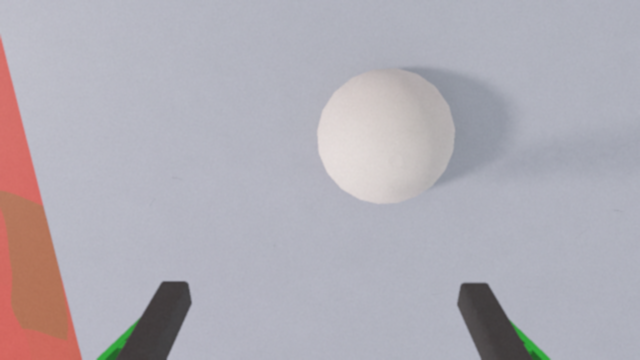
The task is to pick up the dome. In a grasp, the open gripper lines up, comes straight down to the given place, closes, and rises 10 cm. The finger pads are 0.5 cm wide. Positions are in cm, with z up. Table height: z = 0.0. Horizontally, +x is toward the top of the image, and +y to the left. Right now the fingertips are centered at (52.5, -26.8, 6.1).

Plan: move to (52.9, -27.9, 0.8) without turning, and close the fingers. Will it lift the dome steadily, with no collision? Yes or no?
No
